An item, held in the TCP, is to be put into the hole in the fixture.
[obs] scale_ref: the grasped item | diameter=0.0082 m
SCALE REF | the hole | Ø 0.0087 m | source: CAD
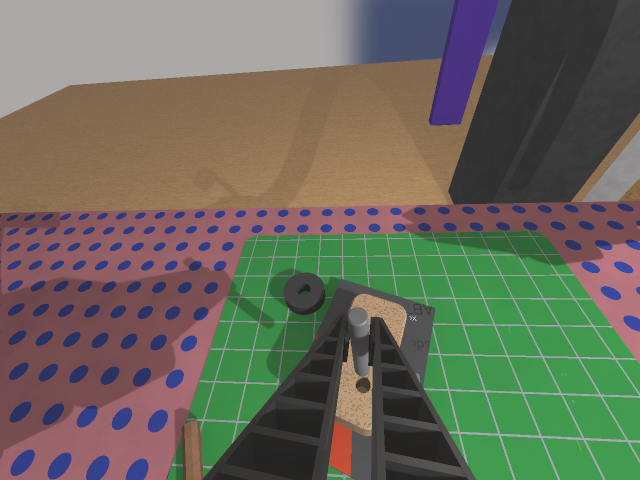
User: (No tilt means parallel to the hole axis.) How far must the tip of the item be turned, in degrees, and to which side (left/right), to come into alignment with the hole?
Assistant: 4.2 degrees, left
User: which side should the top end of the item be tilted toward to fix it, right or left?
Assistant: right
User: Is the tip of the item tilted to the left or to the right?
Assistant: The tip is tilted to the right.
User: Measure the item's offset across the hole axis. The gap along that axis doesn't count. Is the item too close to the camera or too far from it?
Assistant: Too far
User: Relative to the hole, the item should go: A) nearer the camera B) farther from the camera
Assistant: A
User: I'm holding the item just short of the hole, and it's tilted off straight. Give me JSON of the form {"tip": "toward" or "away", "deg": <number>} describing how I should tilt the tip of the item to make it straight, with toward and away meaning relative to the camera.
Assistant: {"tip": "away", "deg": 1.7}
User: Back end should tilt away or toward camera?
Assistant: toward
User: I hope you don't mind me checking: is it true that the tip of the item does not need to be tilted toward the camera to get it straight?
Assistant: Yes
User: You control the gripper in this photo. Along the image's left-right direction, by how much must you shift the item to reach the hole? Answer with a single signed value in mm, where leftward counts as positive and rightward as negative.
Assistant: -2 mm
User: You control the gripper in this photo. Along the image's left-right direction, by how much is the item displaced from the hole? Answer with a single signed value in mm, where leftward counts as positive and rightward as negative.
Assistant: +2 mm
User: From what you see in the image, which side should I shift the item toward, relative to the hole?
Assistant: The right
